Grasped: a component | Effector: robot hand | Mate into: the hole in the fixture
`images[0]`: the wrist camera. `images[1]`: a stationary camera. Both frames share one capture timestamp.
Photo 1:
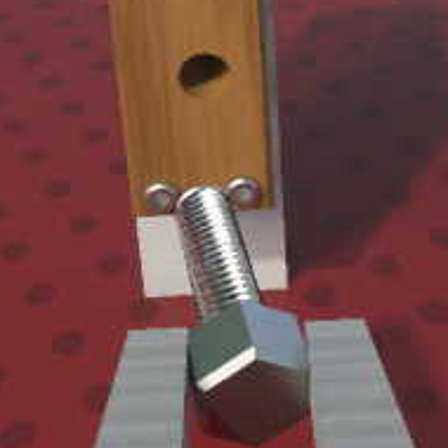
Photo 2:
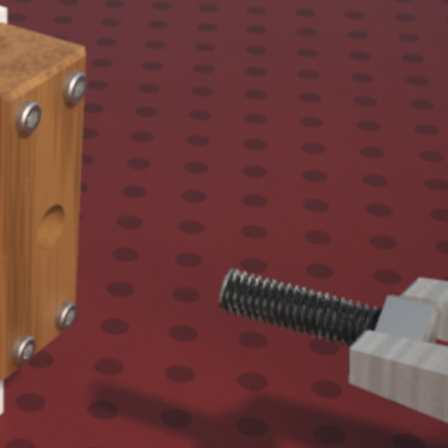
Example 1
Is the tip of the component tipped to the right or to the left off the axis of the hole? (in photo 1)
Left
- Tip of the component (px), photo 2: (225, 289)
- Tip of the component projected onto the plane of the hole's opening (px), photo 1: (204, 71)
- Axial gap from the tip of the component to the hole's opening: 36.6 mm
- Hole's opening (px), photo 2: (51, 227)
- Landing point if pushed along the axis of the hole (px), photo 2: (51, 222)
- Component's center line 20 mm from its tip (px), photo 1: (231, 310)
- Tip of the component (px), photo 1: (202, 208)
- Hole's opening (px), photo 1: (204, 76)
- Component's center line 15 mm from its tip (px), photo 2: (312, 313)
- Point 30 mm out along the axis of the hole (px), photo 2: (191, 281)
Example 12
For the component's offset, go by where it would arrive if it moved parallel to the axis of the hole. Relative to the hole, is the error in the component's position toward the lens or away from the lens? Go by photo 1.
Toward the lens
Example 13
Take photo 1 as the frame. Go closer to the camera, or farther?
Farther.
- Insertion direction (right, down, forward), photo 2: [-0.75, -0.33, 0.58]
